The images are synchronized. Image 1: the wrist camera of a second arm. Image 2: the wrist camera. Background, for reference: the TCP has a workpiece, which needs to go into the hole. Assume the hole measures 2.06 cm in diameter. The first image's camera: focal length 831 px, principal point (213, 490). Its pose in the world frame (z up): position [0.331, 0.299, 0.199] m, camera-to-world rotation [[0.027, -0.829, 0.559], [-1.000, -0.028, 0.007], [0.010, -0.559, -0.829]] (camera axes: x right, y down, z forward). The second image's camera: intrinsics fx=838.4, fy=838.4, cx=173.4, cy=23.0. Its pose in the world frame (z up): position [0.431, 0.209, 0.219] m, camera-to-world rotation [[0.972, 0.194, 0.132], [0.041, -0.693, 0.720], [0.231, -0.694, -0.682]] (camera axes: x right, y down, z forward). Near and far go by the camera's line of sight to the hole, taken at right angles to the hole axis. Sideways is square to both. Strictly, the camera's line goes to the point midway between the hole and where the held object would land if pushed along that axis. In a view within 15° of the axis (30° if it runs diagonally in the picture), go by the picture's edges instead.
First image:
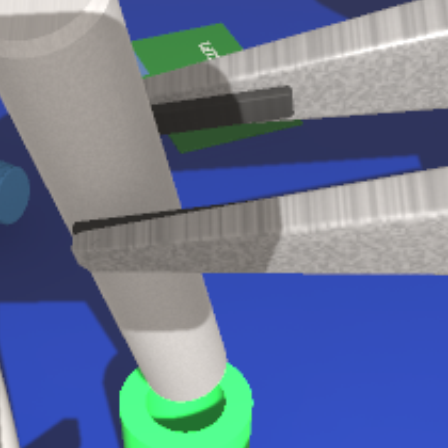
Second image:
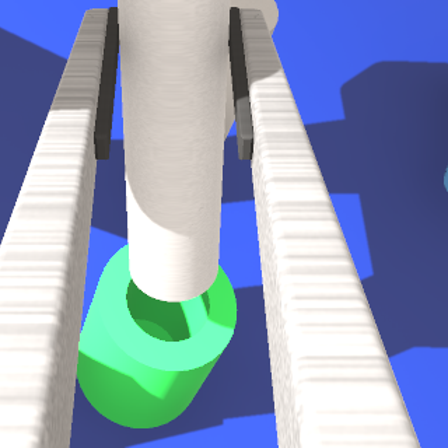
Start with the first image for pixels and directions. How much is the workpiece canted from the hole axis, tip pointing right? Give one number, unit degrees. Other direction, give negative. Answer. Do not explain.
10.6

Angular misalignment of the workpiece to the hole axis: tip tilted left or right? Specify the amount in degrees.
Right, 10.6°

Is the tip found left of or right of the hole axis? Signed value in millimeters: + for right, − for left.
0.3

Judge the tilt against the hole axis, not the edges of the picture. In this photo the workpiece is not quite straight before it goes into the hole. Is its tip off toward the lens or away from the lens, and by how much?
Away from the lens, 13.1°

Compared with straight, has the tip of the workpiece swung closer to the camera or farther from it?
farther

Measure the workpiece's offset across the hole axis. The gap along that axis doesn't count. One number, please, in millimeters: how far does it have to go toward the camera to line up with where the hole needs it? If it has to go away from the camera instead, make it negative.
-2.3 mm

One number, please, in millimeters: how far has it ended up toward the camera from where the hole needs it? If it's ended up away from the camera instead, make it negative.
+2.3 mm
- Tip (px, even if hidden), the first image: (186, 366)
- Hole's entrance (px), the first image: (185, 400)
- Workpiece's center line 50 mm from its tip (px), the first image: (132, 234)
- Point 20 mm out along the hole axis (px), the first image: (184, 345)
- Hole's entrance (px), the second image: (168, 299)
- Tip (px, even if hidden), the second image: (173, 268)
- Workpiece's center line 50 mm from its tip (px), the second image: (173, 96)
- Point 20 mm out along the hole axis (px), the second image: (188, 257)
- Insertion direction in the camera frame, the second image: [-0.23, 0.69, 0.68]
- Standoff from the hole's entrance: 15.3 mm
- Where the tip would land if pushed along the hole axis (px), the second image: (159, 300)
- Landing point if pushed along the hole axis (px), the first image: (187, 407)
